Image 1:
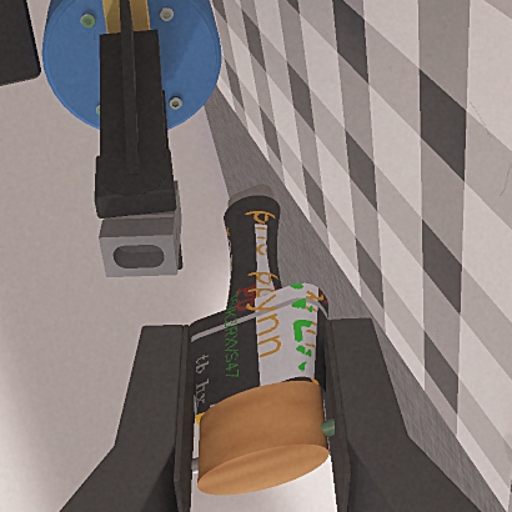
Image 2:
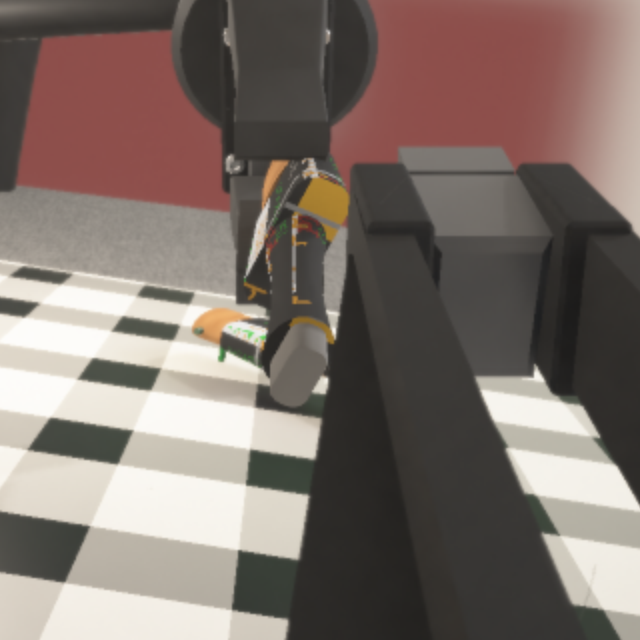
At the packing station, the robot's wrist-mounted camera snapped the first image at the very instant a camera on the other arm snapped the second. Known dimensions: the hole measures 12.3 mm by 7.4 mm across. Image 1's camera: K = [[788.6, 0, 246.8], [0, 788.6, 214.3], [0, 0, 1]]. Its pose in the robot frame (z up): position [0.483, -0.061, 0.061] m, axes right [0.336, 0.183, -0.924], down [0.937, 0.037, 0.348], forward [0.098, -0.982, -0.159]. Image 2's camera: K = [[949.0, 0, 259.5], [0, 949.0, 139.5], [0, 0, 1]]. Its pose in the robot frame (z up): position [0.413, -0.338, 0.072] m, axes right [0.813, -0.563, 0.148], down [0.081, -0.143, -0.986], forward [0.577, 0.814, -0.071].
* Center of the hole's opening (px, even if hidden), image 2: (444, 210)
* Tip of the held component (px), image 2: (298, 378)
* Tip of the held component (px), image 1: (251, 198)
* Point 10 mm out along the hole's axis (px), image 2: (431, 176)
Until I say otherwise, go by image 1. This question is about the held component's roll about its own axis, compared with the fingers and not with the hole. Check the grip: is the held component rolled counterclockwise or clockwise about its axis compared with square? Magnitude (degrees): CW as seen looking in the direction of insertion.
Counterclockwise, 25°
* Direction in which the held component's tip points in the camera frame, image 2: [-0.03, 0.39, -0.92]
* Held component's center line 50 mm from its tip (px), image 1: (258, 370)
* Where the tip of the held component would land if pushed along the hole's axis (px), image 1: (251, 192)
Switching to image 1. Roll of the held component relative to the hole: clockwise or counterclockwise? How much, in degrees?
Counterclockwise, 25°
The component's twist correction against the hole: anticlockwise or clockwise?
The twist correction is clockwise.
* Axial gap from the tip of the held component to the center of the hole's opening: 2.3 mm
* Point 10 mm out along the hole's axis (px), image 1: (134, 284)
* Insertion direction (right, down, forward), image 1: [-0.02, -0.61, 0.79]
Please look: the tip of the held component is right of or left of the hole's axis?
Right
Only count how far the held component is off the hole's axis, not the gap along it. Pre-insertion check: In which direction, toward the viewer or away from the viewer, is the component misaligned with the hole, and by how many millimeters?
Toward the viewer, 21.4 mm
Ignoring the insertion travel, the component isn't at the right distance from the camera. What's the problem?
It's too close to the camera.
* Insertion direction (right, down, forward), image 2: [0.00, 0.39, -0.92]
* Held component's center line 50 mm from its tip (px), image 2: (295, 214)
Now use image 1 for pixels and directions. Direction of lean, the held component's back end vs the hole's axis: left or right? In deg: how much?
0°
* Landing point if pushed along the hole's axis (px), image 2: (299, 388)
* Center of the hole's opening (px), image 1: (138, 256)
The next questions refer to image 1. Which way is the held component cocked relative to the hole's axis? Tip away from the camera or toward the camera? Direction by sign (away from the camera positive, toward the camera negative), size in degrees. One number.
-1
